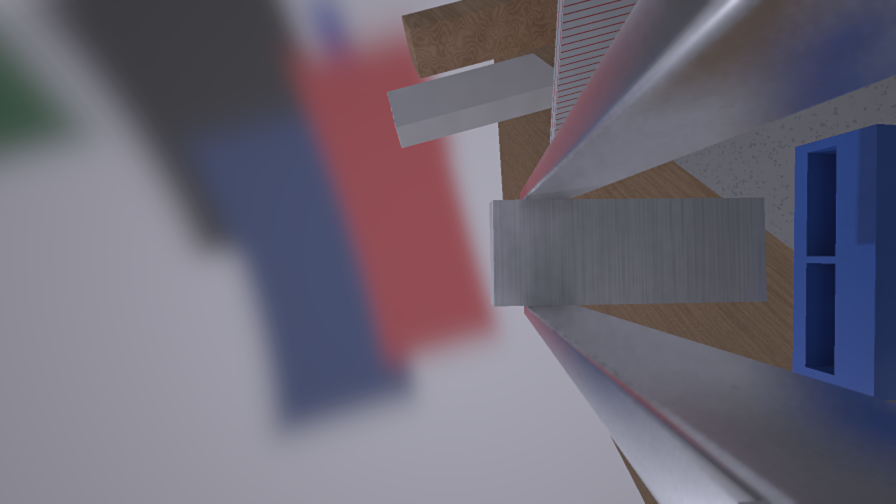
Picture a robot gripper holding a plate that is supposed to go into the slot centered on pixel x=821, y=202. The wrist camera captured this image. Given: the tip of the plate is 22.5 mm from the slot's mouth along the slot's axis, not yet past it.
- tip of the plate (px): (757, 249)
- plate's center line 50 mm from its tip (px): (624, 251)
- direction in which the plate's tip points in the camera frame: [1.00, -0.01, 0.03]
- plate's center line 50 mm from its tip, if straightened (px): (629, 247)
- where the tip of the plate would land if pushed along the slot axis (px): (811, 250)
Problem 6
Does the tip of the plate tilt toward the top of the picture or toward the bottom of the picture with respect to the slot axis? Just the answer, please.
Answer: up
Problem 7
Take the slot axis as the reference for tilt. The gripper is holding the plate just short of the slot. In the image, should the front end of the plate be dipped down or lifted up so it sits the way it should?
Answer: down
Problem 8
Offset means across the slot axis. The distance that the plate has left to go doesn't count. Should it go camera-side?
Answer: Yes.
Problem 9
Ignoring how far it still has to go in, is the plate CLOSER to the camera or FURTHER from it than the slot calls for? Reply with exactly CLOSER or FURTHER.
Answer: FURTHER
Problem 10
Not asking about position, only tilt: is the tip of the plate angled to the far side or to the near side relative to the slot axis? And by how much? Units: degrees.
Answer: near side, 3 deg
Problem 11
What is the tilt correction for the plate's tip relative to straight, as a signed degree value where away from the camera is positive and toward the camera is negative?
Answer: +3°
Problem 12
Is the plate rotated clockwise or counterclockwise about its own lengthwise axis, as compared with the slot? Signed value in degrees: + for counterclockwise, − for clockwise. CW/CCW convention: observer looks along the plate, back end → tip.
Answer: 0
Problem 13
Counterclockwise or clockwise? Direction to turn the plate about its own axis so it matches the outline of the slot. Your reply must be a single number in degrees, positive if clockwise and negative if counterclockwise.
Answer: 0
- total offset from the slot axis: 17.9 mm
